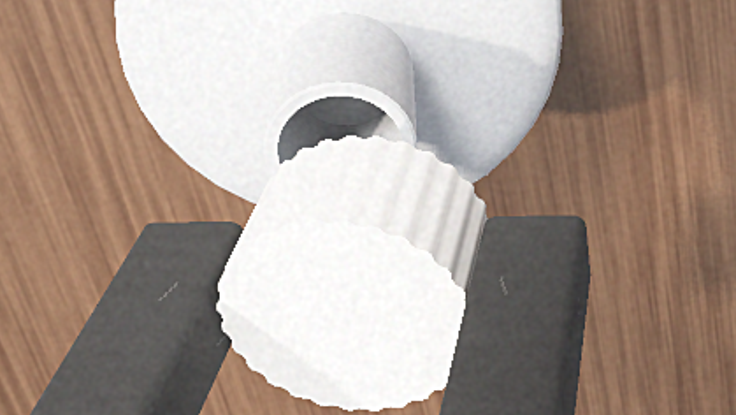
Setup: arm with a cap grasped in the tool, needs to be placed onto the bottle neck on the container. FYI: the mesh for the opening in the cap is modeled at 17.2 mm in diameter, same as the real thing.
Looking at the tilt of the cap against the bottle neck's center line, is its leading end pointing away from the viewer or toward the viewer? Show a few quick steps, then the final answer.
Leading end at (377, 231)
10 mm back along its center line: (352, 303)
If it were straight, that would be at (377, 292)
The difference has a component of 12.7 px away from the viewer
At about 9.56 px/mm, that's 12.7 / 9.56 = 1.3 mm
Its back end leans asin(1.3 / 10) = 7° that way, so its leading end points toward the viewer
Answer: toward
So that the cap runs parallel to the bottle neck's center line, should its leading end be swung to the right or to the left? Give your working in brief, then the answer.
Leading end at (377, 231)
10 mm back along its center line: (352, 303)
If it were straight, that would be at (377, 292)
The difference has a component of 24.4 px to the left
At about 11.87 px/mm, that's 24.4 / 11.87 = 2.1 mm
Its back end leans asin(2.1 / 10) = 12° that way, so its leading end points to the right
Answer: left
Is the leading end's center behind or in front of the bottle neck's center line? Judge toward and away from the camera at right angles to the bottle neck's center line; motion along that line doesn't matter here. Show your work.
Leading end at (377, 231), bottle neck at (341, 150)
Gap along the axis ≈ 18.7 mm
Pushed straight on, it lands at (378, 139)
Its miss has a component of 11.9 px toward the viewer
Scale that way ≈ 8.26 px/mm
Offset = 11.9 / 8.26 = 1.4 mm
Answer: in front
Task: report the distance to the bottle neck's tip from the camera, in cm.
13.6 cm
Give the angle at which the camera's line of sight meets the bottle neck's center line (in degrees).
28°
